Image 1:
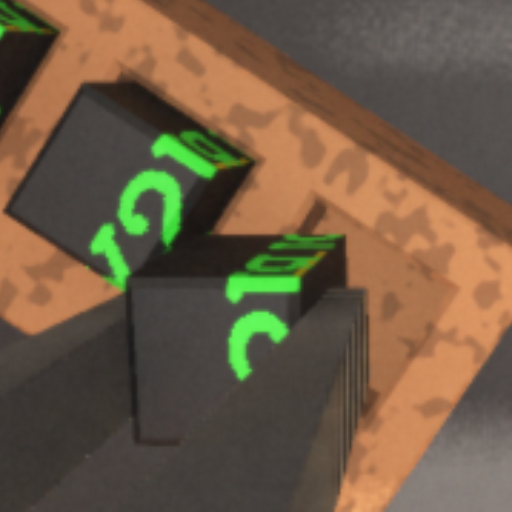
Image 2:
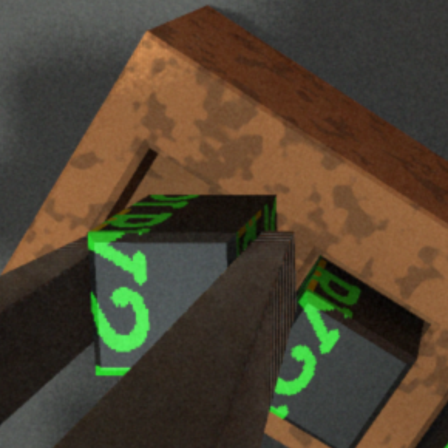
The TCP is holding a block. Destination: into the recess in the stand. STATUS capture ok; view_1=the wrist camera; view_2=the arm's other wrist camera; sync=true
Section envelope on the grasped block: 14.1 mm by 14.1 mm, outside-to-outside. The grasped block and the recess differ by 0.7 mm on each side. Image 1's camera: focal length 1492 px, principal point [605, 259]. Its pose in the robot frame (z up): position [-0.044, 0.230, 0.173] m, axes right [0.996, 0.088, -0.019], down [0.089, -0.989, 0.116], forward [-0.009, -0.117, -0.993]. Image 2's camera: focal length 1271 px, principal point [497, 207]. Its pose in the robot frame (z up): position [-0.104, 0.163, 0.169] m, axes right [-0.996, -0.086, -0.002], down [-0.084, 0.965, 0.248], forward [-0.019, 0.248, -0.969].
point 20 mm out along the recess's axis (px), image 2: [121, 297]
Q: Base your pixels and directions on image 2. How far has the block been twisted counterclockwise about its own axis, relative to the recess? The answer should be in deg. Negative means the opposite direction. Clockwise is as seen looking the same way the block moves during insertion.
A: +34
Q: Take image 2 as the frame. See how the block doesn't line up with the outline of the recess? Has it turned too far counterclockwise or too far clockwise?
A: counterclockwise
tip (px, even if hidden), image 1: [276, 305]
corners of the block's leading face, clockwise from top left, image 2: [159, 200], [270, 200], [273, 309], [164, 308]
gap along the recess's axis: 2.3 mm
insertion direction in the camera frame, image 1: [0.02, -0.12, 0.99]
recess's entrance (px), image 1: [338, 311]
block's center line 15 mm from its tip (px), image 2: [182, 287]
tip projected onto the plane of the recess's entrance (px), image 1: [281, 302]
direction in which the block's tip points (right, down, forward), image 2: [0.01, -0.18, 0.98]
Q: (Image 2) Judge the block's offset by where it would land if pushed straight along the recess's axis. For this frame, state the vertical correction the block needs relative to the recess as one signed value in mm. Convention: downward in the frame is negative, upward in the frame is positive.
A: +0.9 mm
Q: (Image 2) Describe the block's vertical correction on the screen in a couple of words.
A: Move it up
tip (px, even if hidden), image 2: [216, 255]
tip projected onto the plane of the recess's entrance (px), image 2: [221, 249]
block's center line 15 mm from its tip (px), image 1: [236, 343]
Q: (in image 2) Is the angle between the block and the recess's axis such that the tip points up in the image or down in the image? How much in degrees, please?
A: 4° down
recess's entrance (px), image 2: [172, 241]
